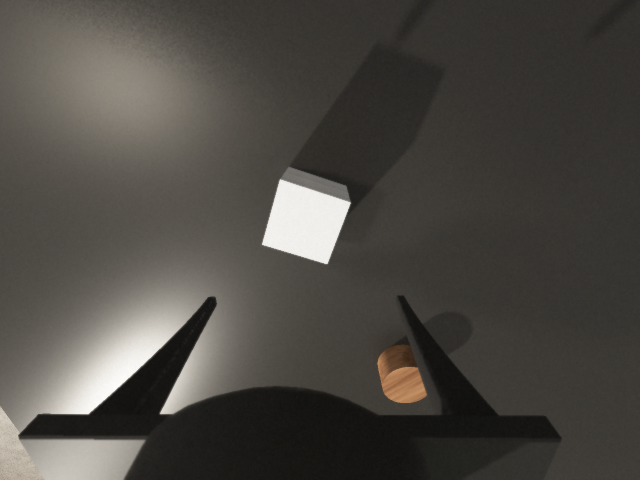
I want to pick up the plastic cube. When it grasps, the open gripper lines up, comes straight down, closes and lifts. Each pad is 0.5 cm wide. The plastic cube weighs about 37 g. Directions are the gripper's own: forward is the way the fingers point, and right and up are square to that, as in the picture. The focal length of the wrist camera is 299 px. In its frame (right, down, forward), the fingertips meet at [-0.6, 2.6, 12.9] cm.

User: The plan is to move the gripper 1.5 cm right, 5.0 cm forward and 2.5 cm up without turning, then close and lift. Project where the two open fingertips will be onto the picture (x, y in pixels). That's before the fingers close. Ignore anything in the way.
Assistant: [265, 211] and [406, 208]

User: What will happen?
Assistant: It's held firmly, and lifts cleanly.

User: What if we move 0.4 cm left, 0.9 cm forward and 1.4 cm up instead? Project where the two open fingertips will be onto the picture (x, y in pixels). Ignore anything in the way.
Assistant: [210, 263] and [385, 261]

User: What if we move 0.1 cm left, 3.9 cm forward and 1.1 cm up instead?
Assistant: [234, 242] and [379, 240]

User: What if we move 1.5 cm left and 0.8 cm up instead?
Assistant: [179, 285] and [362, 283]

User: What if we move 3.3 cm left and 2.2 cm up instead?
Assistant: [128, 256] and [318, 254]

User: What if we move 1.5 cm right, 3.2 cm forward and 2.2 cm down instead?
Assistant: [268, 300] and [407, 299]

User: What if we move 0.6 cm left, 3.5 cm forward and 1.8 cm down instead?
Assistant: [231, 291] and [369, 290]

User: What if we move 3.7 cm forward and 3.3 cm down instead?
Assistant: [246, 311] and [378, 310]
